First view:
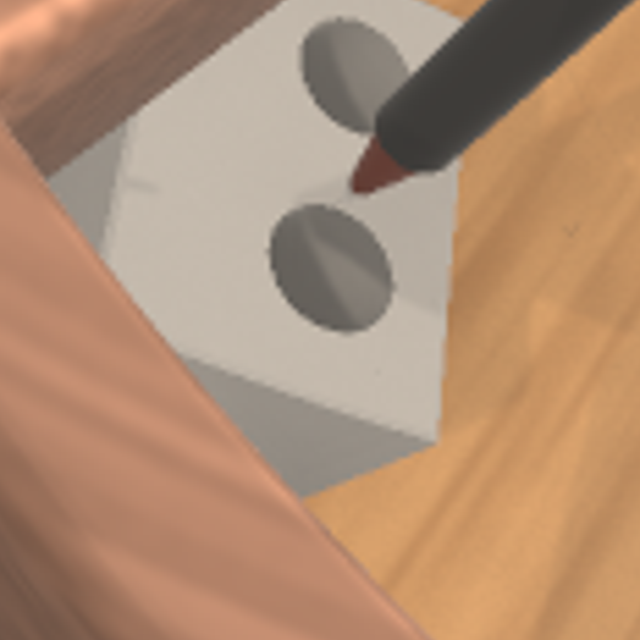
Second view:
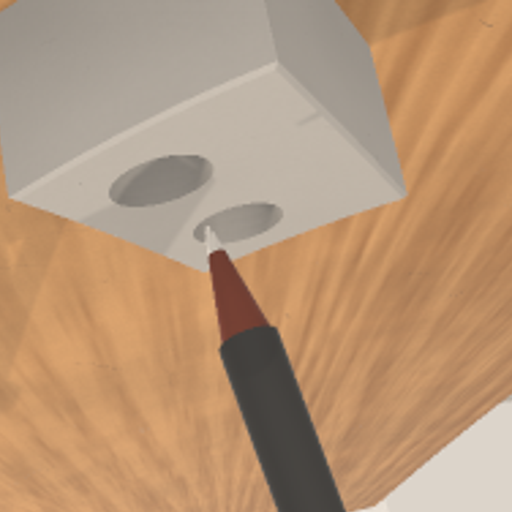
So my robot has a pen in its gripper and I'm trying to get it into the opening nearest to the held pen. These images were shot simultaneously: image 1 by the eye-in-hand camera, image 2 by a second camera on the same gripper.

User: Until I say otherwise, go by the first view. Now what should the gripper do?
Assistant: Swing the pen's rear end 4° down in the image and 6° farther from the camera, pivoting on its leading end. Move the pen 5 mm down in the image. Then guide it straight in.
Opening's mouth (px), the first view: (331, 268)
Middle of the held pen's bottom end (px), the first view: (343, 200)
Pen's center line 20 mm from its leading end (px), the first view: (422, 127)
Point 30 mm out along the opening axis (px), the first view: (490, 171)
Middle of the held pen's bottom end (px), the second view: (207, 227)
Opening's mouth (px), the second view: (161, 181)
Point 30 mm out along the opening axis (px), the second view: (204, 380)
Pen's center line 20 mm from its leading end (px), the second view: (252, 351)
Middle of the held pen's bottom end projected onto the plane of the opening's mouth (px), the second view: (196, 178)
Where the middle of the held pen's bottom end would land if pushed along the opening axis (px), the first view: (306, 224)
